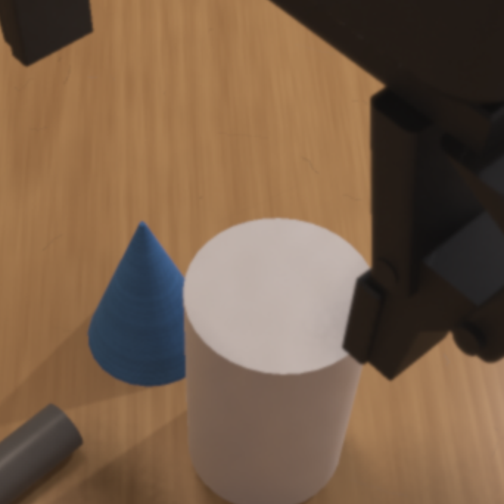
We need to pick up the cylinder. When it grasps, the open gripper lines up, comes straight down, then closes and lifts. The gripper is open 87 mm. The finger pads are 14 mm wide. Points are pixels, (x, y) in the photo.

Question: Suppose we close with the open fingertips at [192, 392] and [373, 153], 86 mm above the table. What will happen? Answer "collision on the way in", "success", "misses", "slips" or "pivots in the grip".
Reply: misses
